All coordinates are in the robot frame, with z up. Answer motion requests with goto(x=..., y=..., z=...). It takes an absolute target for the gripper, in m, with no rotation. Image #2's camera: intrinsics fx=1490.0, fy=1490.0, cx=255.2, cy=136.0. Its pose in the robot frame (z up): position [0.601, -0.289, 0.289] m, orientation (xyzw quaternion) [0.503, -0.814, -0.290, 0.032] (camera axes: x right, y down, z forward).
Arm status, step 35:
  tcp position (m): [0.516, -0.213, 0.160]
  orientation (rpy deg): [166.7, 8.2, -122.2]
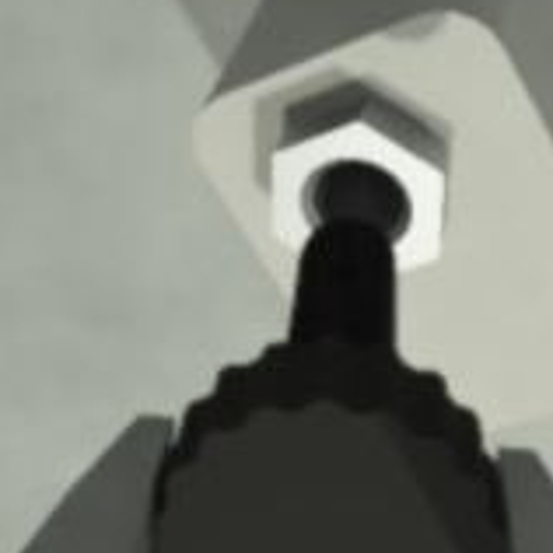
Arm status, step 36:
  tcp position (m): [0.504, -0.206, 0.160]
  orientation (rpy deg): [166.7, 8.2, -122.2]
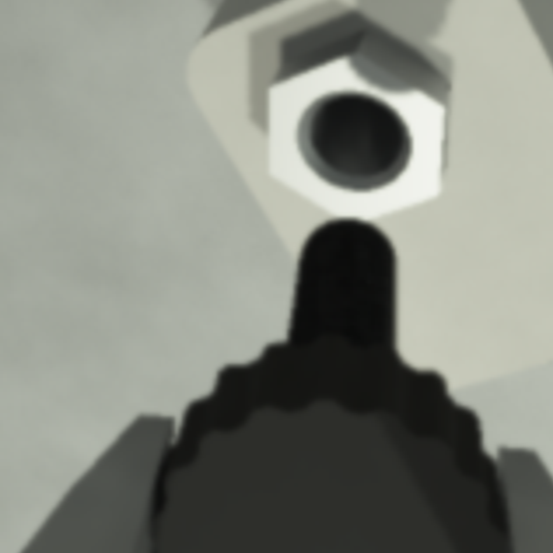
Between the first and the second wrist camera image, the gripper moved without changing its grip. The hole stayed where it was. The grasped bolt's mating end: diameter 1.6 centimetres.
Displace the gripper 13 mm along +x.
goto(x=0.517, y=-0.206, z=0.160)

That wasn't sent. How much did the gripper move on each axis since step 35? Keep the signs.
[-0.012, 0.007, 0.000]
